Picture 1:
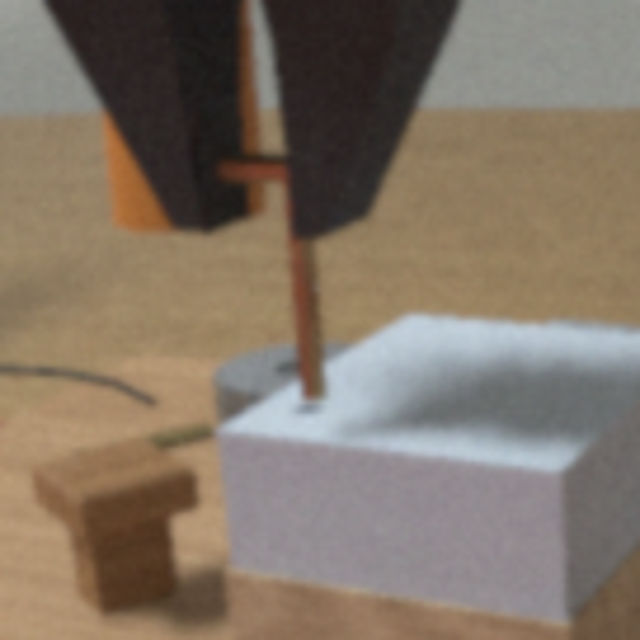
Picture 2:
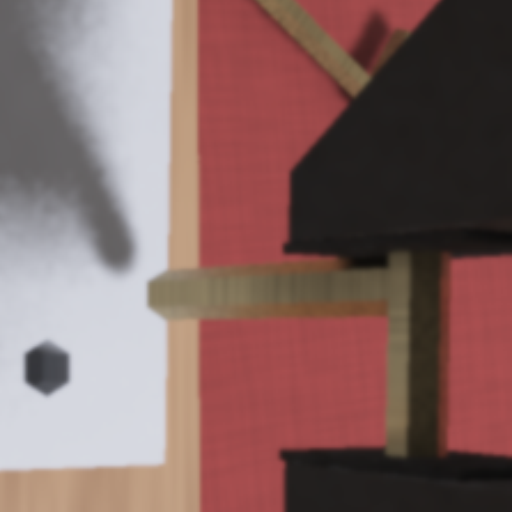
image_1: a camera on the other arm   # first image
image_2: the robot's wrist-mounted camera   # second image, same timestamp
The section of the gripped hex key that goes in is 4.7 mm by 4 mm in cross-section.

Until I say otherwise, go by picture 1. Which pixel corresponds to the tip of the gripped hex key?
x=314, y=398
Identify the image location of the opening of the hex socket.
x=308, y=409
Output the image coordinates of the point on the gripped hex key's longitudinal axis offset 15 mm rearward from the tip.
x=306, y=305
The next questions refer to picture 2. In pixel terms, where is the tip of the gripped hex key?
x=163, y=295
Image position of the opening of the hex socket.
x=47, y=367
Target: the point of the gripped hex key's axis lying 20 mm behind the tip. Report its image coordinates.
x=290, y=289
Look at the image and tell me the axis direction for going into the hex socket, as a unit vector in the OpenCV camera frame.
[-0.58, -0.01, 0.81]
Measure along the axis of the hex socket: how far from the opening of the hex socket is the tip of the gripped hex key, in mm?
5.5 mm
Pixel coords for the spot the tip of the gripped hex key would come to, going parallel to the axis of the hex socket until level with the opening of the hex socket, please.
x=133, y=296
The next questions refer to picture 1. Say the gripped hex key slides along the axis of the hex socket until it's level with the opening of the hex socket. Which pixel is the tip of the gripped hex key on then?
x=317, y=432
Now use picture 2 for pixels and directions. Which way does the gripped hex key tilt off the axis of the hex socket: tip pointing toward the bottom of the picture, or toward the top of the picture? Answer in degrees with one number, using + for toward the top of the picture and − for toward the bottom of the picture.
0
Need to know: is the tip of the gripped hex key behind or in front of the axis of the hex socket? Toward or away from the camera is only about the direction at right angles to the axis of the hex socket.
Behind
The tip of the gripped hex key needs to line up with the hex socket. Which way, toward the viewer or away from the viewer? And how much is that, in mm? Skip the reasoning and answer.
Toward, 9.3 mm
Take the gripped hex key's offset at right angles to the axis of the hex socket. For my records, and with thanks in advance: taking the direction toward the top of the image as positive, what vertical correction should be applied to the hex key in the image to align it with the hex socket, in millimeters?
-6.7 mm
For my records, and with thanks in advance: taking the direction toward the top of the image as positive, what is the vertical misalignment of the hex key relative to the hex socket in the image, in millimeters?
+6.7 mm
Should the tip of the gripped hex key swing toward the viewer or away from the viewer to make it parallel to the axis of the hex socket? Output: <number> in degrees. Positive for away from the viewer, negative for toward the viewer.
0
